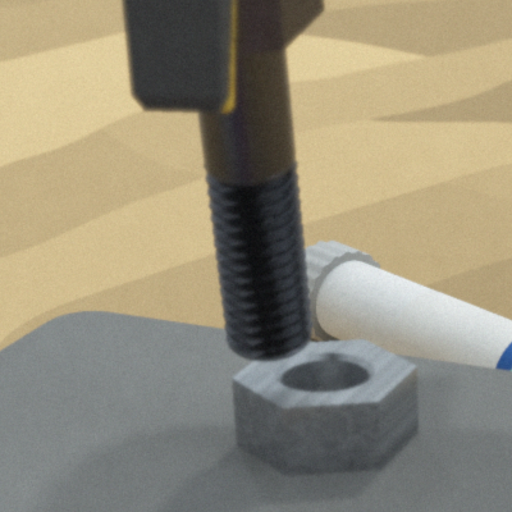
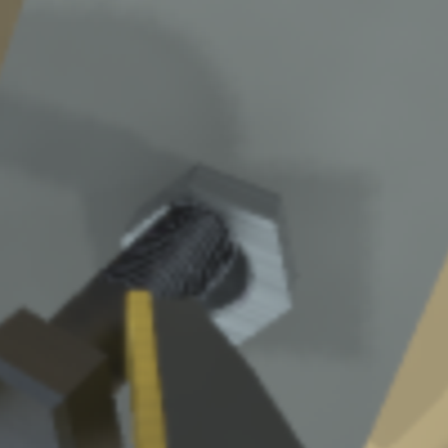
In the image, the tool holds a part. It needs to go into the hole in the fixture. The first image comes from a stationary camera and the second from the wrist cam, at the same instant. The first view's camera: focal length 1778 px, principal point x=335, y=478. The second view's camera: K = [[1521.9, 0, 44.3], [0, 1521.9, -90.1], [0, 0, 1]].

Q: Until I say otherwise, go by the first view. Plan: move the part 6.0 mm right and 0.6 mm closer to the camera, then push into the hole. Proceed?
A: Not yet. Tilt the part's rear end 2 degrees right and 14 degrees farther from the camera, pivoting on its leading end. Then make that move, and guide it straight in.
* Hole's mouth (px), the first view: x=324, y=372
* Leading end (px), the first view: x=270, y=337
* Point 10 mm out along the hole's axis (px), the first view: x=321, y=289
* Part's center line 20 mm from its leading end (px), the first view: x=252, y=184
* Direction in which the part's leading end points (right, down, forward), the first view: [0.07, 0.76, 0.64]
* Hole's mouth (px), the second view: x=205, y=272
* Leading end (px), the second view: x=197, y=239
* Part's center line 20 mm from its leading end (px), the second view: x=125, y=312
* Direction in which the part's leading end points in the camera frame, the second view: [0.46, -0.19, 0.87]
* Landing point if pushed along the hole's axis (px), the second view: x=203, y=224
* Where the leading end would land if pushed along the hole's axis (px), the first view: x=272, y=372
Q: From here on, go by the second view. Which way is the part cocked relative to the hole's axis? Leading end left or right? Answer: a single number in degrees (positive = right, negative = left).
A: 13
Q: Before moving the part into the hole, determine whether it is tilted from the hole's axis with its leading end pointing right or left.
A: Right
